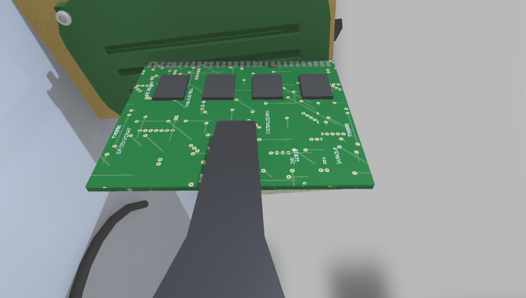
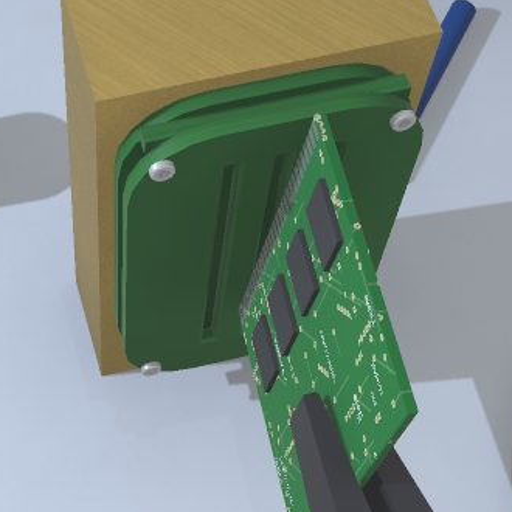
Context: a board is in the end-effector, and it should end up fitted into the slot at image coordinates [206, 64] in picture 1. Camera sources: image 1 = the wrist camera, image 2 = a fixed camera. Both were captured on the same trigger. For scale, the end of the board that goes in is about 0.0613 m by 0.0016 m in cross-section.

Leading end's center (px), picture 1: (240, 62)
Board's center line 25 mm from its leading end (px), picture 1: (236, 109)
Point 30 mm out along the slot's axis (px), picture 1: (193, 128)
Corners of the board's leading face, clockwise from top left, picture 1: (150, 61), (329, 60), (329, 64), (151, 65)
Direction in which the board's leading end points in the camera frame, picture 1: [-0.01, -0.71, 0.70]
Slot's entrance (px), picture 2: (265, 253)
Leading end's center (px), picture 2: (276, 221)
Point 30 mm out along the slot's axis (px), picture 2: (316, 398)
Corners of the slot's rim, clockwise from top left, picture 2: (276, 157), (292, 154), (255, 330), (243, 332)
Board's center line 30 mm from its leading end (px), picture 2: (317, 372)
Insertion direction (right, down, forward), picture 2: [-0.24, -0.85, 0.47]
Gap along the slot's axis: 0.4 mm
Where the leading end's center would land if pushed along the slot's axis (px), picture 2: (275, 219)
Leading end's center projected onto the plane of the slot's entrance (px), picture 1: (240, 62)

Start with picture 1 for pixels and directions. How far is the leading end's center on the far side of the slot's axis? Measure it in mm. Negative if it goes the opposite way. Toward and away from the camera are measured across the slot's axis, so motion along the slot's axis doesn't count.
-3.1

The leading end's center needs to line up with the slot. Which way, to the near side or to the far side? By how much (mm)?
Far side, 3.1 mm

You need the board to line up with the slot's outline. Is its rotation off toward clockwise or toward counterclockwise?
It's off toward clockwise.

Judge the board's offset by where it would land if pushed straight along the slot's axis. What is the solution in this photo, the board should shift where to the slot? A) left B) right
A

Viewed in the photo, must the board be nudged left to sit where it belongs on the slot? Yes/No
Yes

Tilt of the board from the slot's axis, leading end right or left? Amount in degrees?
Right, 1°

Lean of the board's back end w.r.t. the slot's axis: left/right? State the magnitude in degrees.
Left, 1°

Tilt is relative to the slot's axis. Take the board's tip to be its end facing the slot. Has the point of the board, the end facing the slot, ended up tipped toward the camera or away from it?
Away from it

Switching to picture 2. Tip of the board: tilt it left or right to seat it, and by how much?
Left by 4°

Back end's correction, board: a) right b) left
a
